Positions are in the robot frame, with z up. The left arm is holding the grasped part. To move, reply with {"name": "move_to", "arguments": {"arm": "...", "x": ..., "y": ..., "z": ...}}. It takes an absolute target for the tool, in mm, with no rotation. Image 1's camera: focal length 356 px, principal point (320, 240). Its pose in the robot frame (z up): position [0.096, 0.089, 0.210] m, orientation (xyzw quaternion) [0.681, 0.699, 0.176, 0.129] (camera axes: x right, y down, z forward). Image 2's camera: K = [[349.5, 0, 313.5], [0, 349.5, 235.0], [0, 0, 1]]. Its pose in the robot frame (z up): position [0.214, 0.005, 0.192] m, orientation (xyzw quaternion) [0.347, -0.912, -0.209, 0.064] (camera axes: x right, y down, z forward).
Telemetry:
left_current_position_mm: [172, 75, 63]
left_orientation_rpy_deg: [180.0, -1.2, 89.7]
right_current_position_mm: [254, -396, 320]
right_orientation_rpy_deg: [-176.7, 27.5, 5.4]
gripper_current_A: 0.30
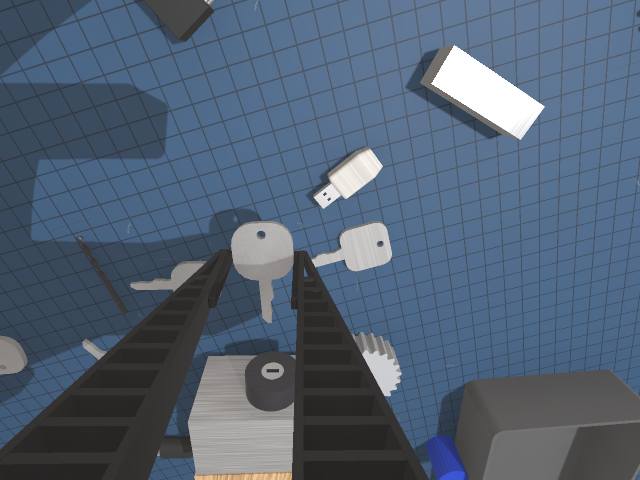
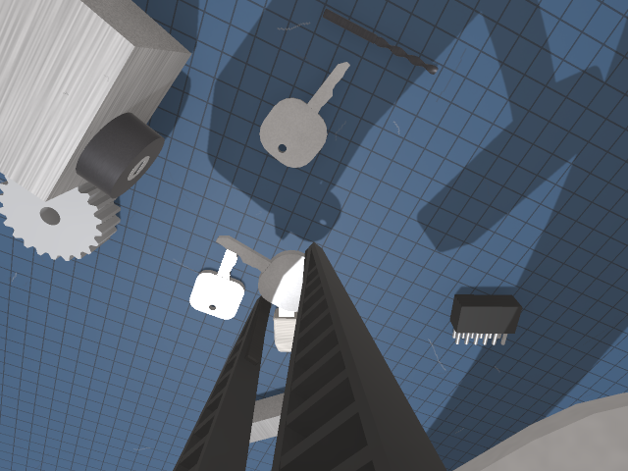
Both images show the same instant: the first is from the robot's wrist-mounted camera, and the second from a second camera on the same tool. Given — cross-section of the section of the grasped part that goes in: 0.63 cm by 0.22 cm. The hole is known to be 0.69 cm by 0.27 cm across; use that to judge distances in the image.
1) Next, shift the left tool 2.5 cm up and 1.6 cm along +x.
{"name": "move_to", "arguments": {"arm": "left", "x": 188, "y": 75, "z": 88}}
